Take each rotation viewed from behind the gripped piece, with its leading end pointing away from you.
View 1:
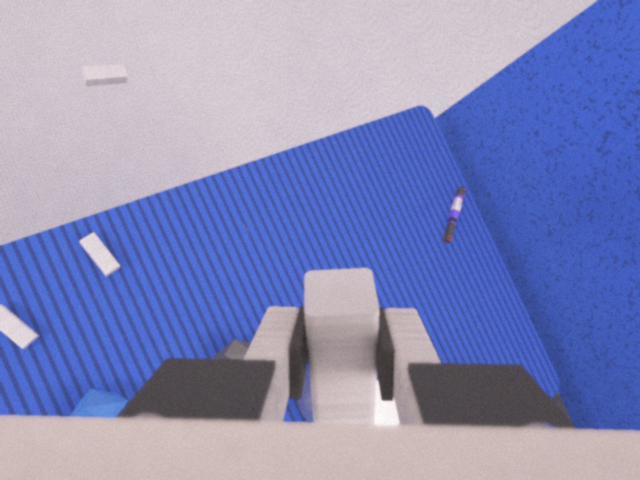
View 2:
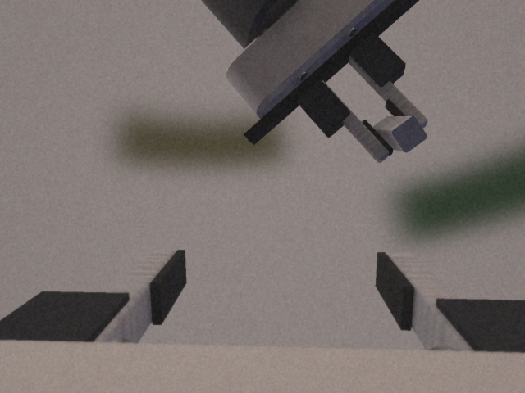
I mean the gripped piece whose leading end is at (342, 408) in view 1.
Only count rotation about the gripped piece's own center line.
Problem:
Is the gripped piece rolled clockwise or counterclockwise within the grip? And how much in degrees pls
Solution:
counterclockwise, 3.9 deg

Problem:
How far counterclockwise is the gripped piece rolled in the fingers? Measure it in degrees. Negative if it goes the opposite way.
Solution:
3.9

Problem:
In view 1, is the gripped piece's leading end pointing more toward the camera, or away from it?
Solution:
away
